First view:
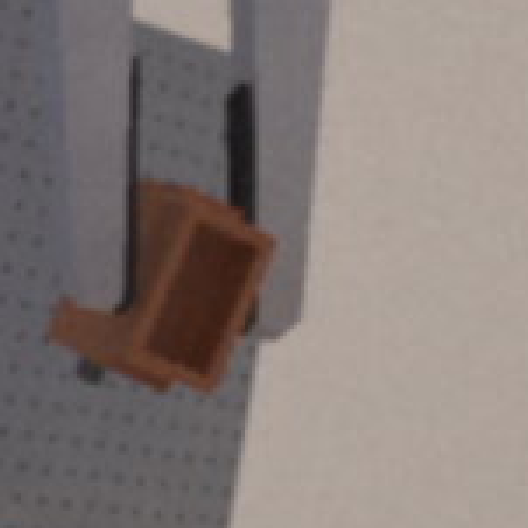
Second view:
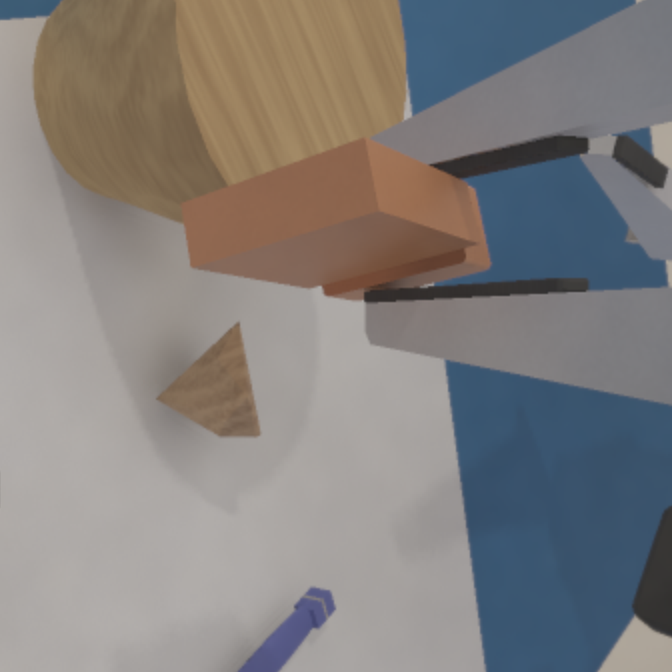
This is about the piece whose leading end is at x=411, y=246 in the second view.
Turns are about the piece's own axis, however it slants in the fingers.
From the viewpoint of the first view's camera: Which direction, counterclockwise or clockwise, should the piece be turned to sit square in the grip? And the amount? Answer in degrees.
12° counterclockwise
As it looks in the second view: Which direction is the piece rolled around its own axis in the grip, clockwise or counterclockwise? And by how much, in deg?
12° counterclockwise
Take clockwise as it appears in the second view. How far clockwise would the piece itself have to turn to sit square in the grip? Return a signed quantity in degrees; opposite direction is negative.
+12
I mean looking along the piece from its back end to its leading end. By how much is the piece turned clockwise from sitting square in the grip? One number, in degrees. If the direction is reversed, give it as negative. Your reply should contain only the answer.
-12
